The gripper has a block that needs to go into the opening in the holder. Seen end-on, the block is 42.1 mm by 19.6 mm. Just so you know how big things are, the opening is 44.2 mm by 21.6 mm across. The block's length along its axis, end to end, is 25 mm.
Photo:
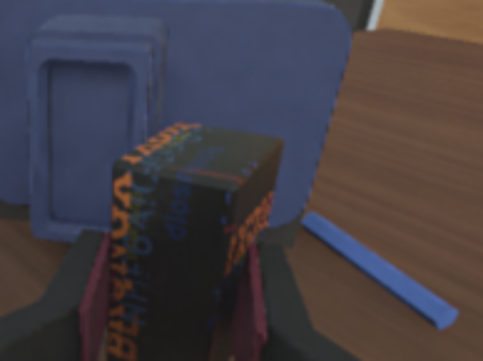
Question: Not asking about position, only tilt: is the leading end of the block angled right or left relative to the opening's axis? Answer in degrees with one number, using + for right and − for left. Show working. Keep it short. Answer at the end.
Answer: Leading end at (212, 238)
20 mm back along its center line: (170, 284)
If it were straight, that would be at (211, 293)
The difference has a component of 40.8 px left
At about 5.98 px/mm, that's 40.8 / 5.98 = 6.8 mm
Its rear end leans asin(6.8 / 20) = 20° that way, so its leading end points right
Answer: 20
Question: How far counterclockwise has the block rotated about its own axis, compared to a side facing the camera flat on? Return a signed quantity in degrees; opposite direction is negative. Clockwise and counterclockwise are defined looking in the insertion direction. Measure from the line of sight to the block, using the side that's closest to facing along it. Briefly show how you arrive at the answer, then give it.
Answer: Across its leading end, its midline runs from (170, 228) to (258, 249)
Square to the camera, that would run from (178, 208) to (247, 268)
So it's rolled about 30° counterclockwise
Answer: 30
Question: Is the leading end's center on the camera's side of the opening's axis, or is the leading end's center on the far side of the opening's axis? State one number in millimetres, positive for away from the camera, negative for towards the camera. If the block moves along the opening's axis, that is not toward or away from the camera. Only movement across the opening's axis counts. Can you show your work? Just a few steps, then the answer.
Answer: Leading end at (212, 238), opening at (84, 155)
Gap along the axis ≈ 47.7 mm
Pushed straight in, it lands at (213, 154)
Its miss has a component of 34.1 px towards the camera
Scale that way ≈ 3.71 px/mm
Offset = 34.1 / 3.71 = 9.2 mm
Answer: -9.2
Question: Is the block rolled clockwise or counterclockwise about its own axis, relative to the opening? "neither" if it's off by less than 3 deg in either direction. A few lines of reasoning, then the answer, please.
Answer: Across its leading end, its midline runs from (170, 228) to (258, 249)
Matched to the opening, that would run from (170, 227) to (257, 250)
So it's rolled about 1° counterclockwise
Answer: neither
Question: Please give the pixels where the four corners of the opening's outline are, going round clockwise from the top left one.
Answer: (44, 66), (129, 71), (118, 232), (47, 225)
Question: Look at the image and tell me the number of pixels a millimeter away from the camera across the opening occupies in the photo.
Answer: 3.6
